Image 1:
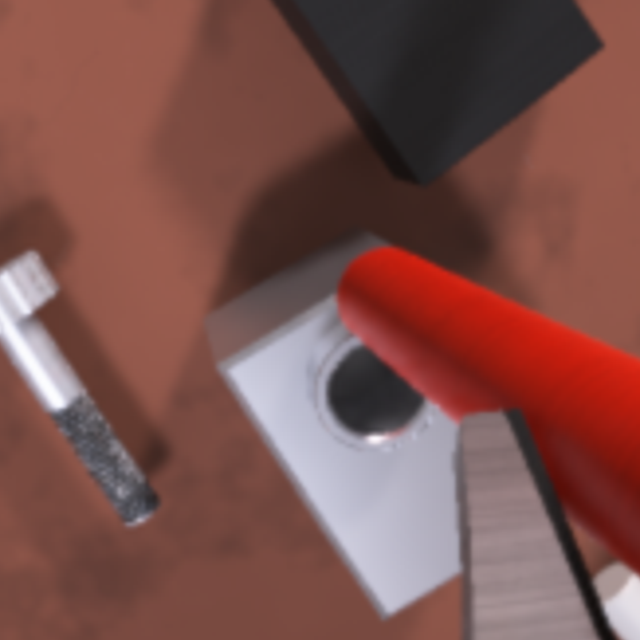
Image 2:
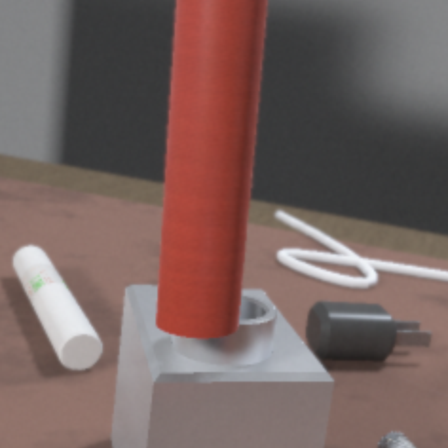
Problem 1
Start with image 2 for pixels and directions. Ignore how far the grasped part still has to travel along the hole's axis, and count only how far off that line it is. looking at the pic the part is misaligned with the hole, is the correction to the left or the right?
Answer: to the right

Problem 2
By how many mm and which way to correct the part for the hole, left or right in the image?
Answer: 5.8 mm right

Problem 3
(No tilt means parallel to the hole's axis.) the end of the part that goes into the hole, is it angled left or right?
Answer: right

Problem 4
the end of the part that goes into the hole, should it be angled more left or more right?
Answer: left

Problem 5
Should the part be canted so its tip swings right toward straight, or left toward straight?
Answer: Left

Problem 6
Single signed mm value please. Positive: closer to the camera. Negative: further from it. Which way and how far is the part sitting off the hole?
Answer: 16.2
